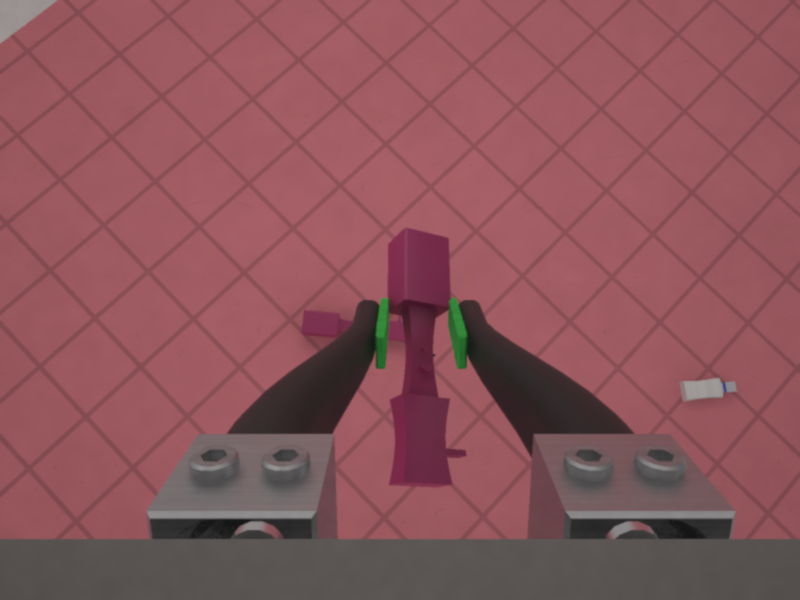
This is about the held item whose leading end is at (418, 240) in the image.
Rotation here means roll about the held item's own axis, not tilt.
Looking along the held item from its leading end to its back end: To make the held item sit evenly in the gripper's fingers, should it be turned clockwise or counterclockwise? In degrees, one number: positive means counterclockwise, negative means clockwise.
-27
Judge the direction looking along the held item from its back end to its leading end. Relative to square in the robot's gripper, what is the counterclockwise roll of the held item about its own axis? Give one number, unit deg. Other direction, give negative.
-27
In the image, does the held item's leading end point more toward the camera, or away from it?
away
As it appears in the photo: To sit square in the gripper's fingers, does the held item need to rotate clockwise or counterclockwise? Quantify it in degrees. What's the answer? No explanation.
counterclockwise, 27°
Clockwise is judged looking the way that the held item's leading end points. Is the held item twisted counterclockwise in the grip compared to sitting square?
no
